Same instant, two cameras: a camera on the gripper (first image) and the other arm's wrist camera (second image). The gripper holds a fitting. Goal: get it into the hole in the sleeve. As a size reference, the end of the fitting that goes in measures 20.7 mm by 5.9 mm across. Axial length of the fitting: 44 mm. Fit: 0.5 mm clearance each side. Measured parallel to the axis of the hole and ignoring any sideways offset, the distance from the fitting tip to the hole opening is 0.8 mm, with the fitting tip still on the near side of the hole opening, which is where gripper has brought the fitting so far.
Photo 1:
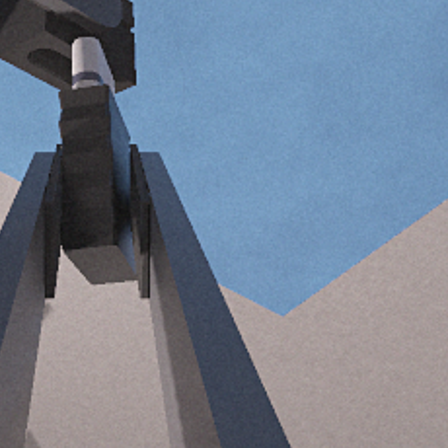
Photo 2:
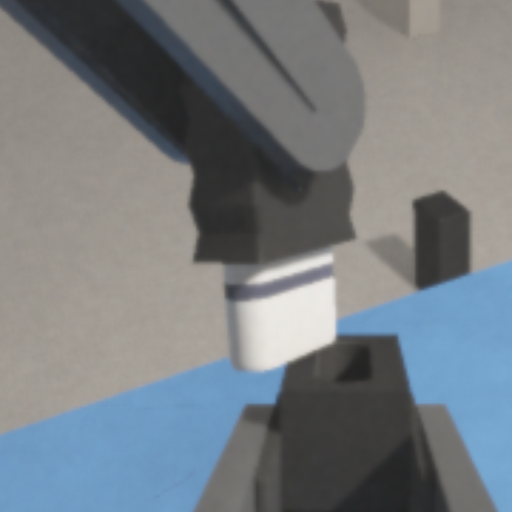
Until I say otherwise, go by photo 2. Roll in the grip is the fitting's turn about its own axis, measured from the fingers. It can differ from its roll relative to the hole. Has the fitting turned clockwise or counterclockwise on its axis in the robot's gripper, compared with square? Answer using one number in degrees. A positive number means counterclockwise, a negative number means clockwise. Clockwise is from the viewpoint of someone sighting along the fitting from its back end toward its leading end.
13
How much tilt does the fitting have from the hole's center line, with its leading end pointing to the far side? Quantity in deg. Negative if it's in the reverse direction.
0
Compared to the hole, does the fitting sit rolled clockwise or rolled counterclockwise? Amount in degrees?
29° clockwise
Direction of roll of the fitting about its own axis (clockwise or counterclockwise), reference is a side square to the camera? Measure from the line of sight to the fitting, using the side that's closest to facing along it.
clockwise
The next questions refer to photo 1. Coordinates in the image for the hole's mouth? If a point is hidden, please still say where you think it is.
(68, 71)
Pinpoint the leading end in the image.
(93, 62)
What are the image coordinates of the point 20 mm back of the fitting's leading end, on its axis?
(97, 145)
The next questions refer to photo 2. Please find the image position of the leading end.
(286, 353)
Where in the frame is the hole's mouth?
(345, 359)
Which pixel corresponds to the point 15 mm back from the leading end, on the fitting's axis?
(279, 238)
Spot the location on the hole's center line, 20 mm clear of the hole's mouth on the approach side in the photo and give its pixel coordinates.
(345, 205)
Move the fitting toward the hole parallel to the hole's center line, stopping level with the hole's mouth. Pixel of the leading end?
(286, 359)
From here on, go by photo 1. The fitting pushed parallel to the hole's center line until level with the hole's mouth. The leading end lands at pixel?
(93, 59)
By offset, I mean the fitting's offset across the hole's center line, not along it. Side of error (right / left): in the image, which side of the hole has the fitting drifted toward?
Right
